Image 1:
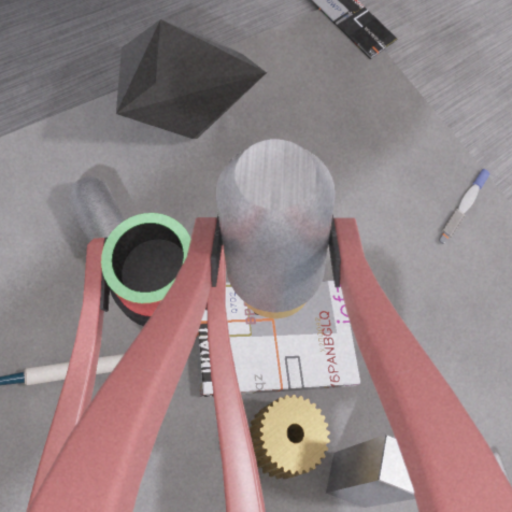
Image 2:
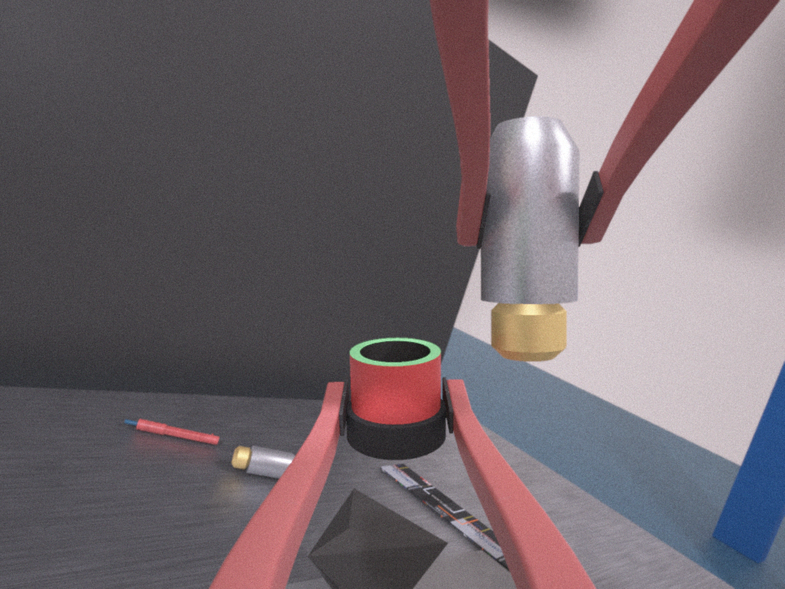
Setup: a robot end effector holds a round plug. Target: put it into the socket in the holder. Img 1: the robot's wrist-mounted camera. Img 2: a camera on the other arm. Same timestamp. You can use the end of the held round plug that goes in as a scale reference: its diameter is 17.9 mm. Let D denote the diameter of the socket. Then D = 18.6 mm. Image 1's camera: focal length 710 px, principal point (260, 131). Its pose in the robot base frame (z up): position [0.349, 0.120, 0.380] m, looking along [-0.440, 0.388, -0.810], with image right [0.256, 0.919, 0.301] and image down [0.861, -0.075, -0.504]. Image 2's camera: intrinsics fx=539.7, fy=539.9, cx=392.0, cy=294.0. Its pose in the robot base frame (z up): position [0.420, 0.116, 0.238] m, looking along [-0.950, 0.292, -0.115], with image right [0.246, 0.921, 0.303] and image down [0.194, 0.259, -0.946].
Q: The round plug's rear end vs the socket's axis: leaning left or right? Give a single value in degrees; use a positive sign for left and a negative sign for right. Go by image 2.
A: 0.9

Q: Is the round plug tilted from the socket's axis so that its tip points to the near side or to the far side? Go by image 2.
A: near side

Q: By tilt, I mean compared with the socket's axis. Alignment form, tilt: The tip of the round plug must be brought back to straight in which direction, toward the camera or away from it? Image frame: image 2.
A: The tip must be brought back 7.2° away from the camera.

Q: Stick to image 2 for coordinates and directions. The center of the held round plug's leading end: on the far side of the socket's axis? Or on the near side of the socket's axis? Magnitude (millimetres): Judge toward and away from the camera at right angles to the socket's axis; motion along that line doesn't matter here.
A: near side, 4.5 mm

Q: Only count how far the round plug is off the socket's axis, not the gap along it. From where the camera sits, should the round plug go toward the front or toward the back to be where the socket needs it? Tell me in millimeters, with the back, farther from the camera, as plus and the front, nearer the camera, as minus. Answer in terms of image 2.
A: +4.5 mm
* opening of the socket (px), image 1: (147, 256)
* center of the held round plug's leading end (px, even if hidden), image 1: (275, 287)
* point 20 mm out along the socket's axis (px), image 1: (134, 231)
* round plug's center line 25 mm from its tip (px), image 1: (275, 244)
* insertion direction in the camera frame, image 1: [0.02, 0.45, 0.89]
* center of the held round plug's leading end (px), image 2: (527, 356)
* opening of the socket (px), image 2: (395, 351)
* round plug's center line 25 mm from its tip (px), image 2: (528, 254)
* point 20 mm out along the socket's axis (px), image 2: (394, 275)
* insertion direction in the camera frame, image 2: [0.01, 0.98, 0.20]
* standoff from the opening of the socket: 0.9 mm
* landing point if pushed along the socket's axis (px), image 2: (527, 359)
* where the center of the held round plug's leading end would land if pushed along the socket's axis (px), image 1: (275, 288)

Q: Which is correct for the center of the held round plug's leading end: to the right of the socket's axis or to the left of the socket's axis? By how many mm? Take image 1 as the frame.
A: right, 28.7 mm
